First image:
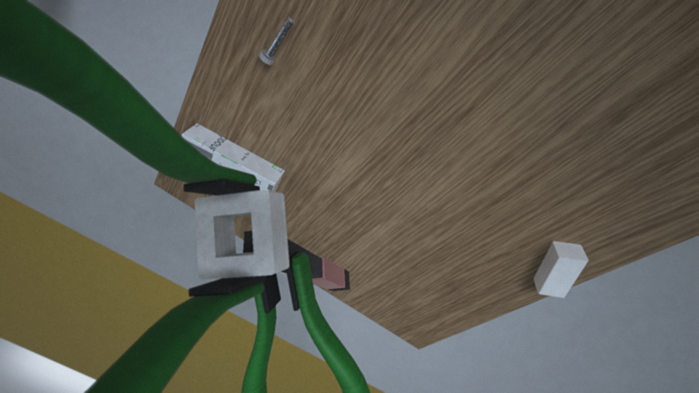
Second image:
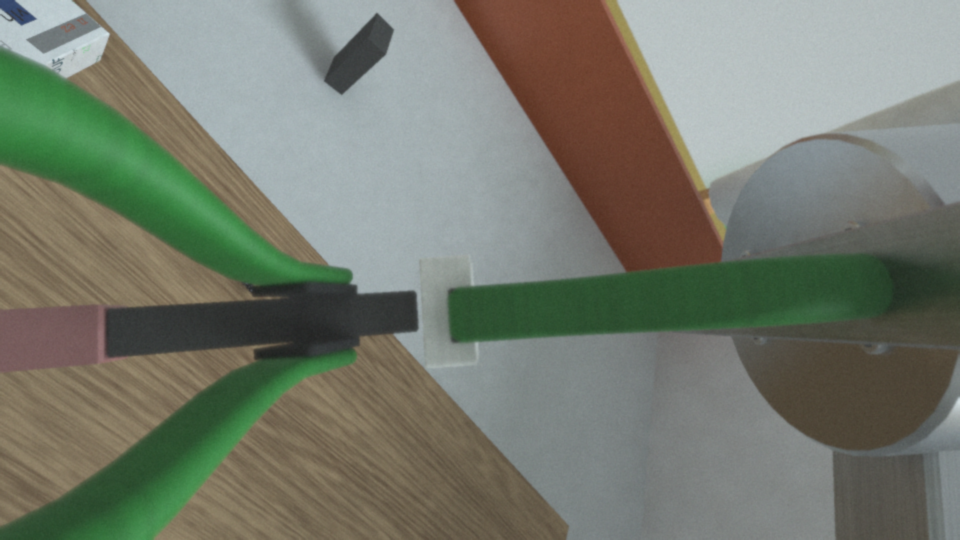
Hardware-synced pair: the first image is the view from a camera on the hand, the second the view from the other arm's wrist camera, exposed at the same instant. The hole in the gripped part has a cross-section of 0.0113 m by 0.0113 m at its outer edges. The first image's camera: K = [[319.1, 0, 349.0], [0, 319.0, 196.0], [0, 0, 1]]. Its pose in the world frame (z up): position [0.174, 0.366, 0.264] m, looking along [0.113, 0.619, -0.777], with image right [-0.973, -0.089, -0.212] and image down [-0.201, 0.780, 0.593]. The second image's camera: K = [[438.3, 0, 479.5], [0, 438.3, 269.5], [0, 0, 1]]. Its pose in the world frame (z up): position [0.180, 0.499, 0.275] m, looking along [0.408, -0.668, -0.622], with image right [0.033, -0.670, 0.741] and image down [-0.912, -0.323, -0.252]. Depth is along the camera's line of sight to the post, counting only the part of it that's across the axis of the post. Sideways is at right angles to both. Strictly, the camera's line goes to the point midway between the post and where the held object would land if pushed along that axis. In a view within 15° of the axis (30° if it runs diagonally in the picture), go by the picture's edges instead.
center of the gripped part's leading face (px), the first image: (252, 233)
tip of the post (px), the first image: (255, 242)
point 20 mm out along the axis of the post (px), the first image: (215, 225)
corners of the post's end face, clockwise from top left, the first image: (244, 232), (266, 229), (265, 253), (243, 256)
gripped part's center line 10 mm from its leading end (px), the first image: (233, 235)
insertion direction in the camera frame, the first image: [0.23, 0.35, 0.91]
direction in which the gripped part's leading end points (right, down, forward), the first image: [0.20, 0.07, 0.98]
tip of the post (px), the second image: (415, 311)
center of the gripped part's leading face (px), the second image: (429, 313)
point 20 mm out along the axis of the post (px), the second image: (501, 304)
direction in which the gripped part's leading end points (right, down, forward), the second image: [-1.00, 0.07, 0.01]
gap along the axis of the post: 3.4 mm
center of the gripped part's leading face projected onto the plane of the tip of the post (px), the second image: (414, 314)
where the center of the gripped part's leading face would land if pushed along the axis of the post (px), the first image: (257, 236)
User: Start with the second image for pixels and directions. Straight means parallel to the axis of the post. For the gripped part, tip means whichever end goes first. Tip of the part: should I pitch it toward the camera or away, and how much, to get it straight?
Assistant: Toward, 17°
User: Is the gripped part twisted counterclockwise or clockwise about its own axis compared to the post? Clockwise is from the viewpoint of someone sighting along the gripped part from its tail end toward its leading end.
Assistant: clockwise
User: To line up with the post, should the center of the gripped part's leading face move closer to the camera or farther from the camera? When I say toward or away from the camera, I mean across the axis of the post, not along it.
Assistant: closer
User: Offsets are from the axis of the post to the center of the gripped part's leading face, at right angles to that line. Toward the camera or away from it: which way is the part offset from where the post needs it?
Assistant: Away
